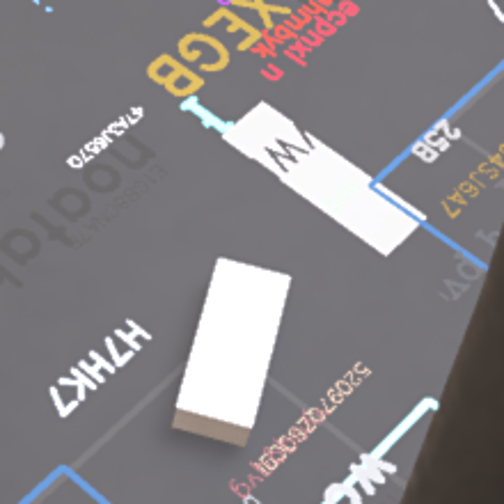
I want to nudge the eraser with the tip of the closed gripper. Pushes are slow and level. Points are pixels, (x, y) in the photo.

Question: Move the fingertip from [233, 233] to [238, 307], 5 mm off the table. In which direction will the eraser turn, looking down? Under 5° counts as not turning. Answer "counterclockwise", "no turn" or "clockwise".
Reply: no turn
